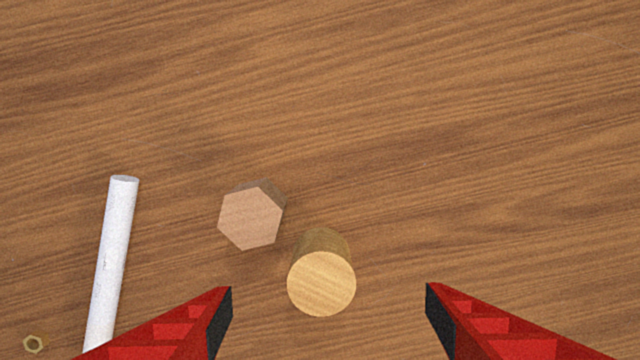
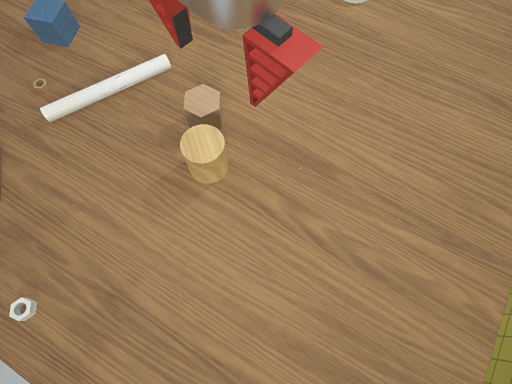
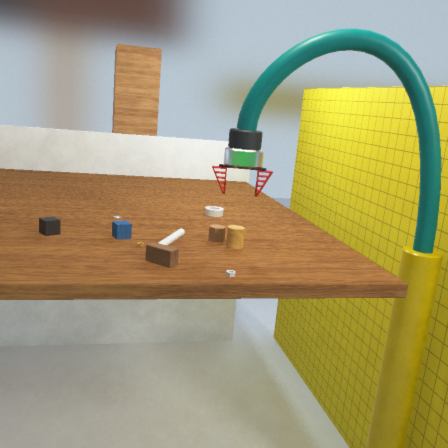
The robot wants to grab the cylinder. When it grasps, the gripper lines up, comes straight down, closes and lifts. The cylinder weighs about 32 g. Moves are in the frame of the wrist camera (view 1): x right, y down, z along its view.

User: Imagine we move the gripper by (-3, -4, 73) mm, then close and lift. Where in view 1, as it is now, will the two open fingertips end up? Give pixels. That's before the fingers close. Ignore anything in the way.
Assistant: (260, 248) and (381, 246)

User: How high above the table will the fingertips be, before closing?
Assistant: 41 mm

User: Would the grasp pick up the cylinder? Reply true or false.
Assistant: false
